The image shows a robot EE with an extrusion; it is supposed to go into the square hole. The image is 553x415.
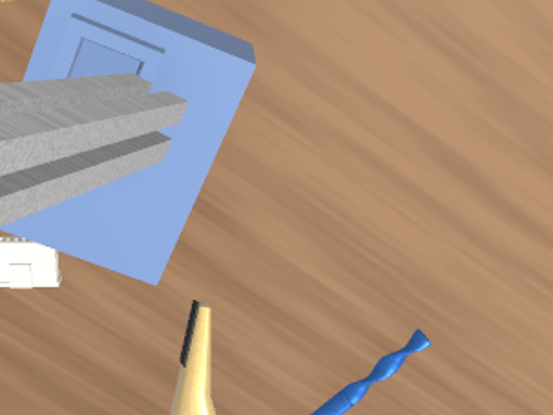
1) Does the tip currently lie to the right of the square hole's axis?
yes

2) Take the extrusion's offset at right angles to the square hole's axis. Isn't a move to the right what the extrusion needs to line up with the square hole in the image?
No

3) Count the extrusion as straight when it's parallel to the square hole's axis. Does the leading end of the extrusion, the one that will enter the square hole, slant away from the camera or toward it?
away

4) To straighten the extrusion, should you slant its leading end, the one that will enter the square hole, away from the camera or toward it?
toward

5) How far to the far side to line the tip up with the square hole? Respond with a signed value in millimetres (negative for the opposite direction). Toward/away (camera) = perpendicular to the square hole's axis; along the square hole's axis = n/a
-2

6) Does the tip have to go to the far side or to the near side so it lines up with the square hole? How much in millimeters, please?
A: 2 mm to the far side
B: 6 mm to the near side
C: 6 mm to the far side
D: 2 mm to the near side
D

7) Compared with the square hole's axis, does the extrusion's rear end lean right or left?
left

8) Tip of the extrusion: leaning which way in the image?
Right
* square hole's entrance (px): (100, 79)
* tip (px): (147, 116)
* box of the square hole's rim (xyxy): [59, 38, 142, 119]
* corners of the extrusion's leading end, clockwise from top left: (132, 72), (189, 101), (163, 160), (107, 131)
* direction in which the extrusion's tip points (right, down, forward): [0.27, -0.09, 0.96]
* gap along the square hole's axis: 14 mm
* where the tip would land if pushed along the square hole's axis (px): (150, 102)
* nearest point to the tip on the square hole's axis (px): (95, 93)
